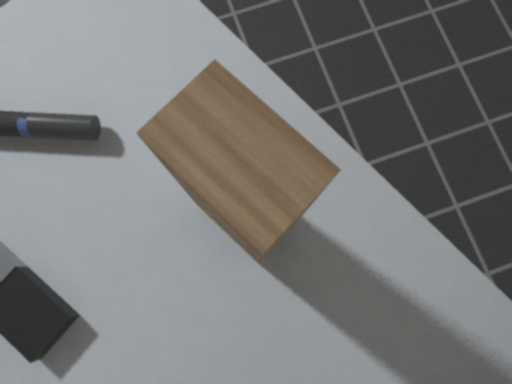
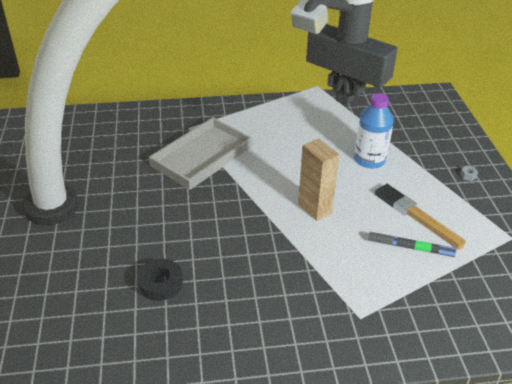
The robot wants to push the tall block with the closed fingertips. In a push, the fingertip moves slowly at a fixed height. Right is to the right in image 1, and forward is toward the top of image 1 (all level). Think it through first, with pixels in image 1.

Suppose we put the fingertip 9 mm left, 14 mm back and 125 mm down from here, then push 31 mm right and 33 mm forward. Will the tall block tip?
Center of mass: (243, 194)
Path: (145, 258) to (229, 173)
The push is 93 mm up, and the edge of the base is 18 mm past the center of mass.
Tipping takes table friction over about 0.2, and most tables have more.
Answer: Yes
